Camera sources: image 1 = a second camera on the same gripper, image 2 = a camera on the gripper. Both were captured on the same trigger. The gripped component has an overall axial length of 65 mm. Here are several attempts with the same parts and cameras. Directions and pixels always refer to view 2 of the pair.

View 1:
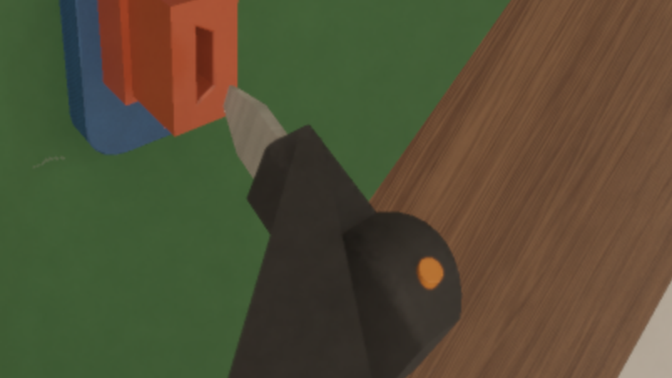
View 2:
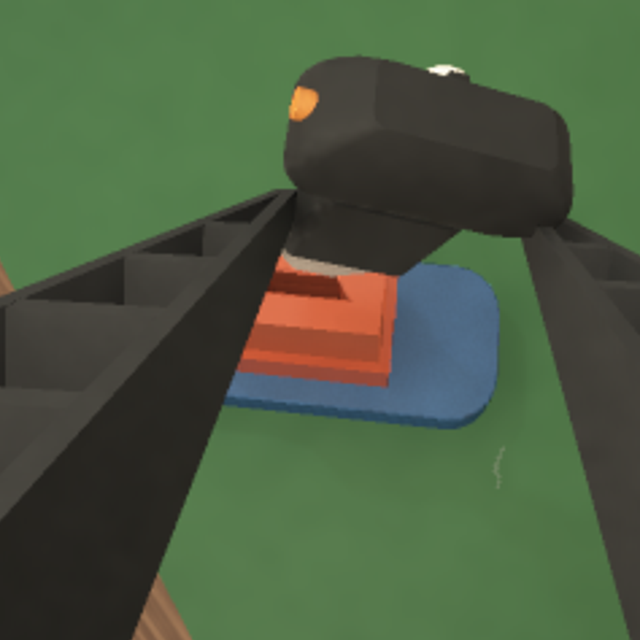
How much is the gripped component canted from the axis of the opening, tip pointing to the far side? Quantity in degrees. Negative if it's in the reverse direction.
+7
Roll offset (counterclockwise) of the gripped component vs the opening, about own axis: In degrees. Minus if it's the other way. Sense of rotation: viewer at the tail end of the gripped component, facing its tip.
+2
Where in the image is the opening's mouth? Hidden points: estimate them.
(300, 283)

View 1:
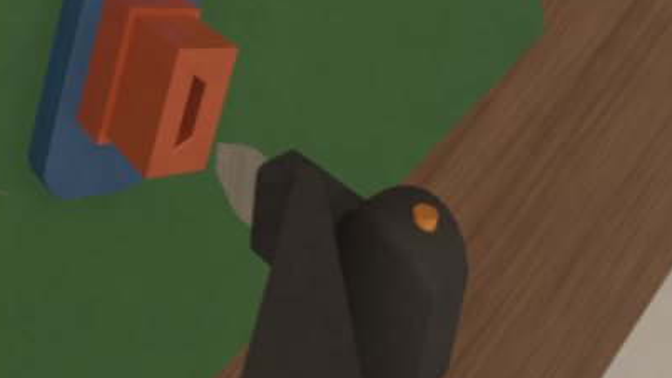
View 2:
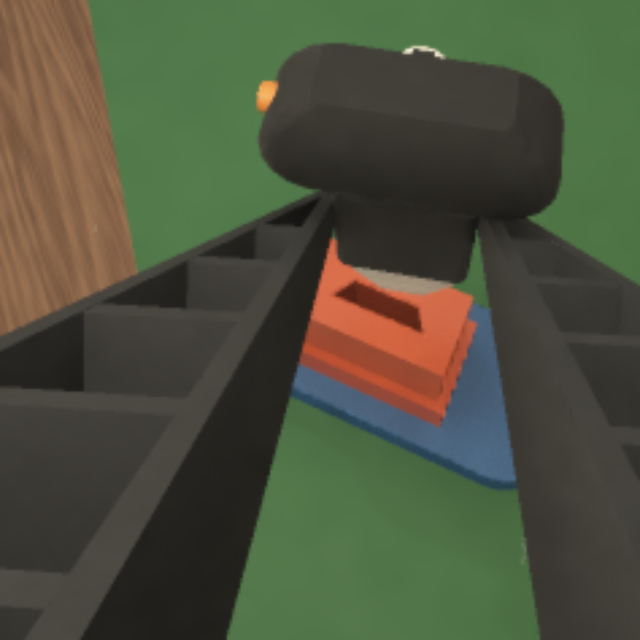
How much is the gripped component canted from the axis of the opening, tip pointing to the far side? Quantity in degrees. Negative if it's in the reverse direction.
-3
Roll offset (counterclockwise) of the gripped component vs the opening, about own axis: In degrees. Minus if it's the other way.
+13
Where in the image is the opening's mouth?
(382, 303)
